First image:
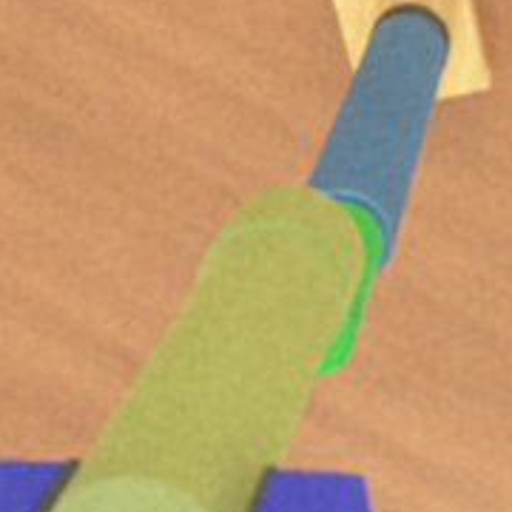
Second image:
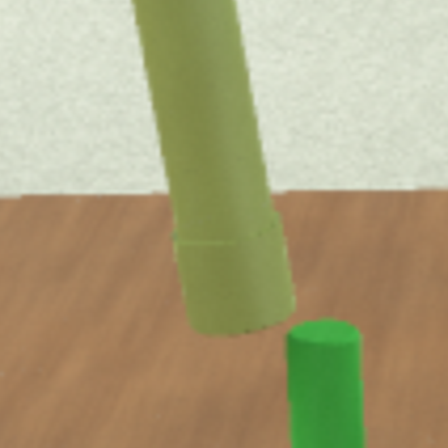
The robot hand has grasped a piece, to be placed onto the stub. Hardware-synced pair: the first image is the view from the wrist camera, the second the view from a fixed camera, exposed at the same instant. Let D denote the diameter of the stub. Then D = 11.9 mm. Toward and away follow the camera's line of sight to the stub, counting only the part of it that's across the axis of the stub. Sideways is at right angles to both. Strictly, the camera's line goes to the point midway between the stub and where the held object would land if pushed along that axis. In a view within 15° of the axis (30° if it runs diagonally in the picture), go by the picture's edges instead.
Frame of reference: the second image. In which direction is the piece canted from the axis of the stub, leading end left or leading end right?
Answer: right
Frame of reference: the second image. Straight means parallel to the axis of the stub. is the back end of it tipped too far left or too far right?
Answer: left
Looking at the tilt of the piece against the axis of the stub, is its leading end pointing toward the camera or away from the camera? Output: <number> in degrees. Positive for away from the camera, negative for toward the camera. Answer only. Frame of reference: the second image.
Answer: 2
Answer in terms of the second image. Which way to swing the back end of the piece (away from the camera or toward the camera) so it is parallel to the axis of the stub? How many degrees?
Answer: 2° away
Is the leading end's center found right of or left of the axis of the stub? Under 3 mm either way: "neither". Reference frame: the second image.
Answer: left
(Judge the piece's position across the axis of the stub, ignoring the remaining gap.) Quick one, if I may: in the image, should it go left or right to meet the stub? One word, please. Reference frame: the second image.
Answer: right
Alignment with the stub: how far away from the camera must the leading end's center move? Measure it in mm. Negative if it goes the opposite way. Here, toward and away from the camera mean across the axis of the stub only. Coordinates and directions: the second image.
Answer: 5.6
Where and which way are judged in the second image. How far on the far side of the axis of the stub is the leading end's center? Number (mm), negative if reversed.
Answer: -5.6
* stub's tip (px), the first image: (306, 336)
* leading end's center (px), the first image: (292, 253)
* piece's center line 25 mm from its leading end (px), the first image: (257, 324)
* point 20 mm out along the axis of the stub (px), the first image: (277, 416)
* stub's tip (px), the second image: (322, 330)
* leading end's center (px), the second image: (242, 315)
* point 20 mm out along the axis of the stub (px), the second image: (316, 209)
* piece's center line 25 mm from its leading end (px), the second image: (214, 164)
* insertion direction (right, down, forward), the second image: [0.03, 0.94, 0.34]
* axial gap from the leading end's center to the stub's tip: 5.1 mm
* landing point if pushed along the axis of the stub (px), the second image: (244, 346)
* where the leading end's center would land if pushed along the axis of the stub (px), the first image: (299, 236)
